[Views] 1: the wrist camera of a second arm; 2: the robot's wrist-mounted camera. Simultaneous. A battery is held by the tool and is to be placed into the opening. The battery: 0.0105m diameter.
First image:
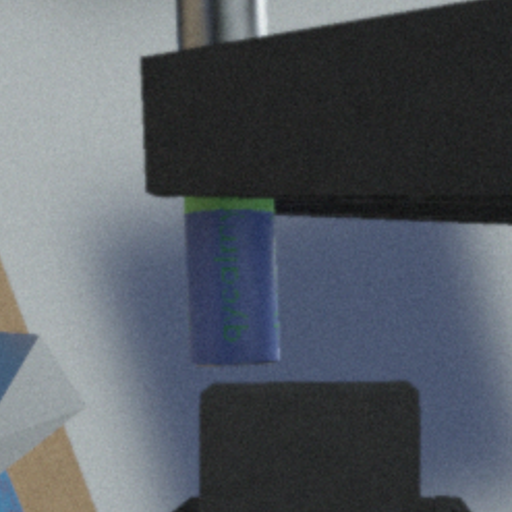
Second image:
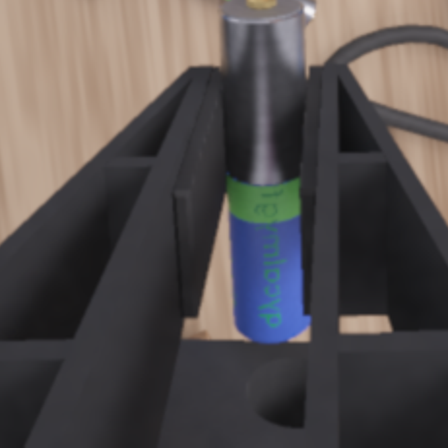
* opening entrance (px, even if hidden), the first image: x=317, y=391
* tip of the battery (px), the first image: x=235, y=364
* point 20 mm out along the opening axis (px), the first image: x=316, y=228
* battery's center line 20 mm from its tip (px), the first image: x=228, y=194
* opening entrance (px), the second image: x=294, y=391
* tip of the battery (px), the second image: x=273, y=319
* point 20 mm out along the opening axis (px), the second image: x=311, y=253
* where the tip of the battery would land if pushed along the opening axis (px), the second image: x=271, y=339
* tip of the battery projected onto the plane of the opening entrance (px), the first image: x=235, y=391

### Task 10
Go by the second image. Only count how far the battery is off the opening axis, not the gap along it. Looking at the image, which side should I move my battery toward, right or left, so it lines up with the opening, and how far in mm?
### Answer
Right, 4 mm

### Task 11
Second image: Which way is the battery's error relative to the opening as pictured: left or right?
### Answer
Left

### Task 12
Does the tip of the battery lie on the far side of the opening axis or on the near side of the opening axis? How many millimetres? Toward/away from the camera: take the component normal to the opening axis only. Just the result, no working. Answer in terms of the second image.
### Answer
far side, 9 mm

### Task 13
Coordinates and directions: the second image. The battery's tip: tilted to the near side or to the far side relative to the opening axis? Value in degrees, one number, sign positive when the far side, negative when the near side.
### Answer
-1
